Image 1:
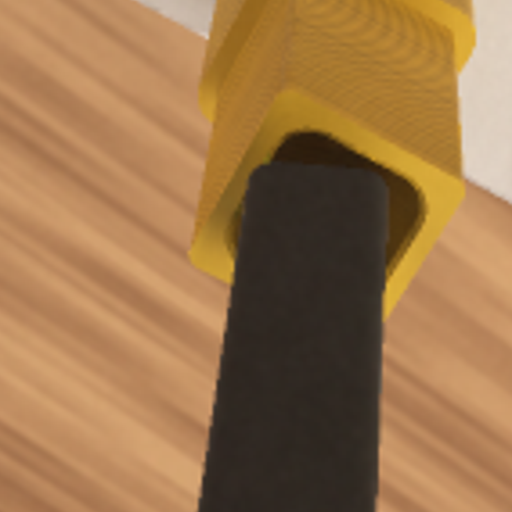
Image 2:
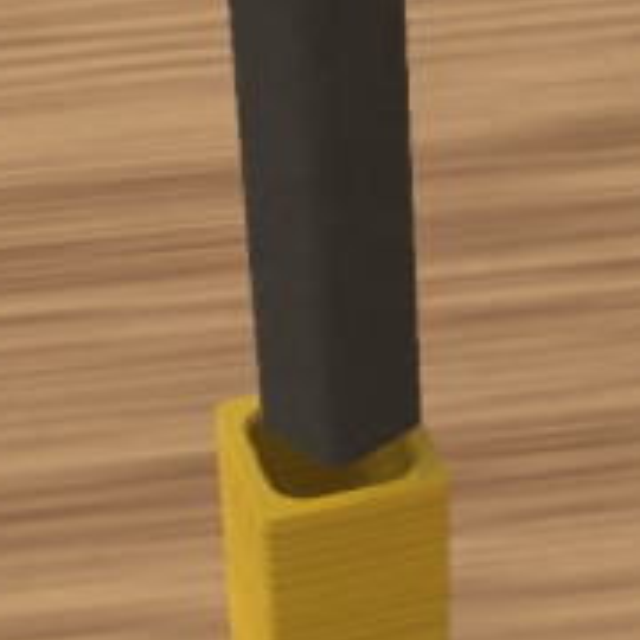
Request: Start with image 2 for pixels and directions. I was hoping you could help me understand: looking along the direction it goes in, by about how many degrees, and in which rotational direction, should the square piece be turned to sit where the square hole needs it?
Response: 25° clockwise
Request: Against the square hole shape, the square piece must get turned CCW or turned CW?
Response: CW
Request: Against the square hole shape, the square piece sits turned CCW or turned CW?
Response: CCW
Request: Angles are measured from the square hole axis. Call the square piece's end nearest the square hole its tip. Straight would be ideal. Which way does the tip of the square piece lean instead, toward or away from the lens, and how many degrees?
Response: Toward the lens, 2°
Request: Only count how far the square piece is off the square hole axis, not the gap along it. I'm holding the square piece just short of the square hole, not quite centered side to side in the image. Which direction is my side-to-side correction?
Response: Leftward.
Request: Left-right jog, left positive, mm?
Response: 1.0 mm
